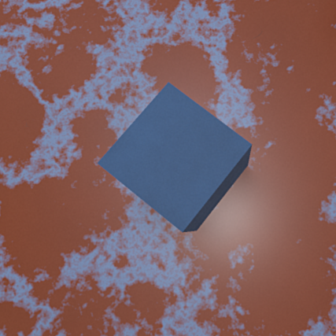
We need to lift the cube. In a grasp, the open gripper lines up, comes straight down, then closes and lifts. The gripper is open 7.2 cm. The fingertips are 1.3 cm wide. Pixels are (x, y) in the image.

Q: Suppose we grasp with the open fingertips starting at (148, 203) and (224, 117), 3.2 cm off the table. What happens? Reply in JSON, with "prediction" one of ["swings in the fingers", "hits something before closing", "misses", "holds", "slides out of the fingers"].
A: {"prediction": "holds"}
